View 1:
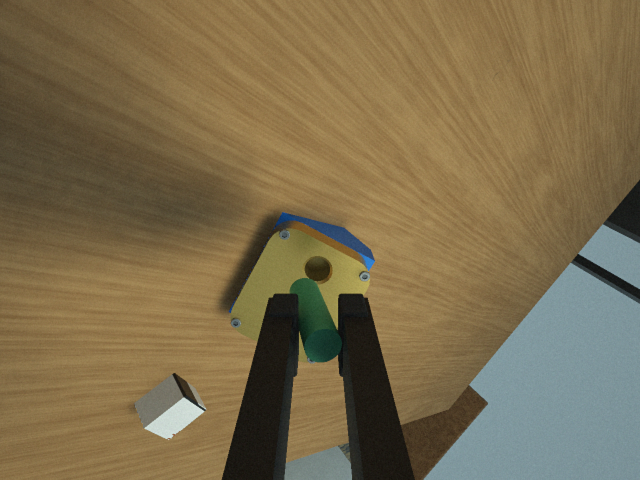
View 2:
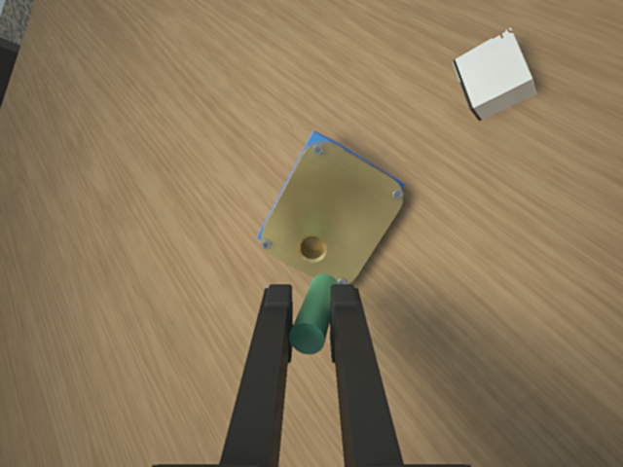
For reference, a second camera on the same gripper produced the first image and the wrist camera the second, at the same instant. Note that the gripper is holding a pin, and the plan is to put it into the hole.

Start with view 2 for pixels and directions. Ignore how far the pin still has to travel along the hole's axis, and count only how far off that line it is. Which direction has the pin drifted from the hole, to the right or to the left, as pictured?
It has drifted to the right.
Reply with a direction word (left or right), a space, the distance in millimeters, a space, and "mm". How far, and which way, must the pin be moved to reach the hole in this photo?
left 5.5 mm
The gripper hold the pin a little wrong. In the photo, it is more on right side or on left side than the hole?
Right side
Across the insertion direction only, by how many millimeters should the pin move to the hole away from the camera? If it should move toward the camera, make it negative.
-5.3 mm
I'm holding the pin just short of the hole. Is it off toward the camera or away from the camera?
It's off away from the camera.
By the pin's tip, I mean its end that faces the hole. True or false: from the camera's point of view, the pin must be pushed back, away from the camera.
False
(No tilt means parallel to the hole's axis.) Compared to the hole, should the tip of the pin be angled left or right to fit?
Left.
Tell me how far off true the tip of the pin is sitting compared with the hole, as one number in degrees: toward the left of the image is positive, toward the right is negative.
-11°
